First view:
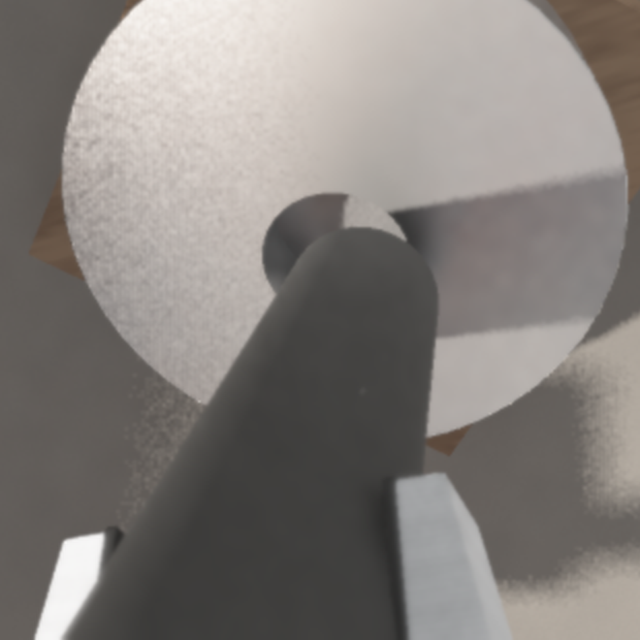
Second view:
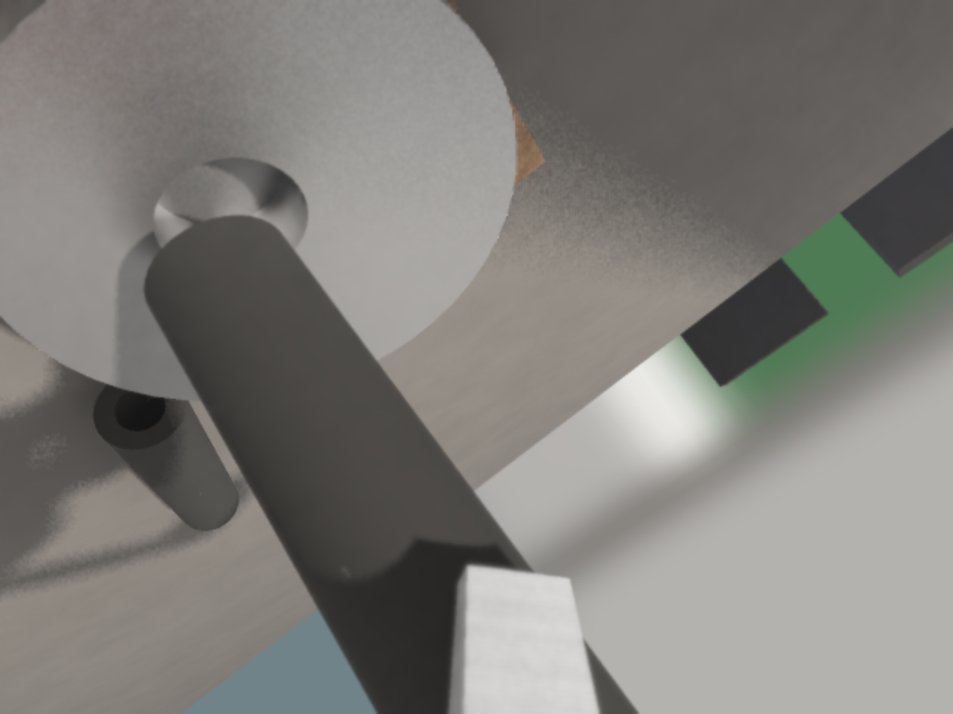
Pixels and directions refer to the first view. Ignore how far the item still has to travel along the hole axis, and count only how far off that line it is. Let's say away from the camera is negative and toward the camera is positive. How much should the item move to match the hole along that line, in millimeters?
+2 mm
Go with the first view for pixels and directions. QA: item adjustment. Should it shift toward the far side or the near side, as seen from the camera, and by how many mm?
Near side, 2 mm
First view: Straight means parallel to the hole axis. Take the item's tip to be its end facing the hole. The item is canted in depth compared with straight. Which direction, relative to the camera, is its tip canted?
Away from the camera
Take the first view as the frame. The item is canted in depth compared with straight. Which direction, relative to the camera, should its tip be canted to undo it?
Toward the camera
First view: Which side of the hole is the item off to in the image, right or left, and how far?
Right, 6 mm
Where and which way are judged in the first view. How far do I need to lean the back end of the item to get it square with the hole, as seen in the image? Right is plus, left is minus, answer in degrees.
4.3°
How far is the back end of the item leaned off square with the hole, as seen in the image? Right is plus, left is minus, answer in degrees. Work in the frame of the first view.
-4.3°
